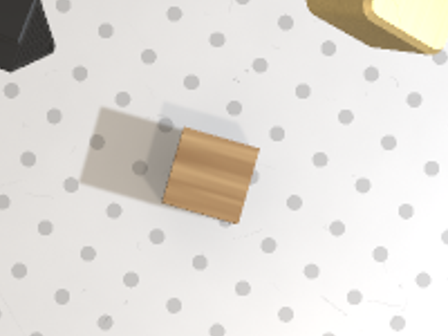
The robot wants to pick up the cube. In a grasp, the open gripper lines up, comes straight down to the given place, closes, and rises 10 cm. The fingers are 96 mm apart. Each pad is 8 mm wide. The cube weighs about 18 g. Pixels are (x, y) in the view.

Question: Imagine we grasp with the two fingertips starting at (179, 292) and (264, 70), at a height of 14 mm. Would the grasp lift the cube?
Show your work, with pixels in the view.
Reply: Way in: clear.
The fingers overlap it by 17 mm from their tips.
Width at the pads: 31 mm
Once gripped, the pads press on it about 5° from head-on.
Weight: about 18 g
Center of mass: (209, 176), 6 mm horizontally from the middle of where it's gripped
The pads can hold that.
Answer: Yes
